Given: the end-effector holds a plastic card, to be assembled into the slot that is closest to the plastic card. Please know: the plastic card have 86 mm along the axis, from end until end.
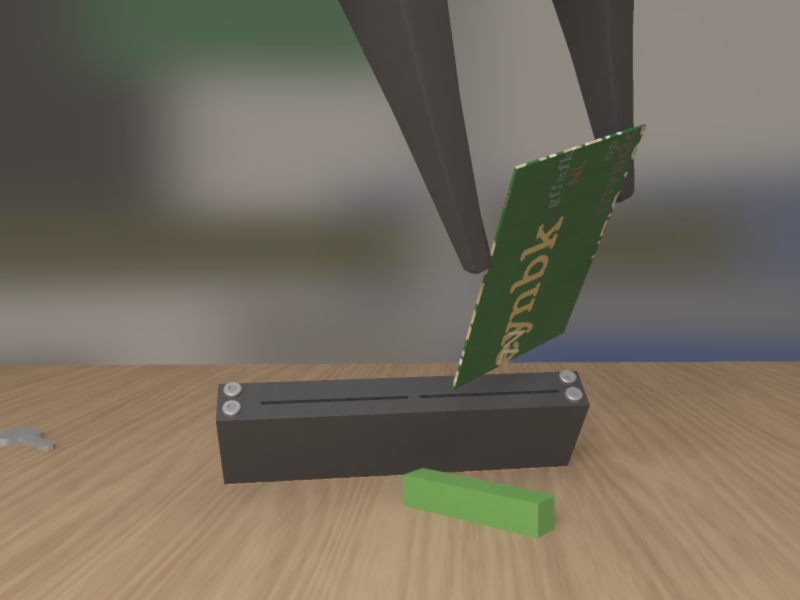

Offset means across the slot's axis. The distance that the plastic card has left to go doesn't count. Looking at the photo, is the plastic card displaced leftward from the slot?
No
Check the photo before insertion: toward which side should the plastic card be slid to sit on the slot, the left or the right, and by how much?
The left, 4.3 mm
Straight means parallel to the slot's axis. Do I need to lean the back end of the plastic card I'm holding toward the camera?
Yes.
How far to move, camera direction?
8.4 mm away from the camera.
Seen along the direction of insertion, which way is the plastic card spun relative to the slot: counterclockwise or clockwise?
It's spun counterclockwise.
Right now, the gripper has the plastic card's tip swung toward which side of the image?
Left
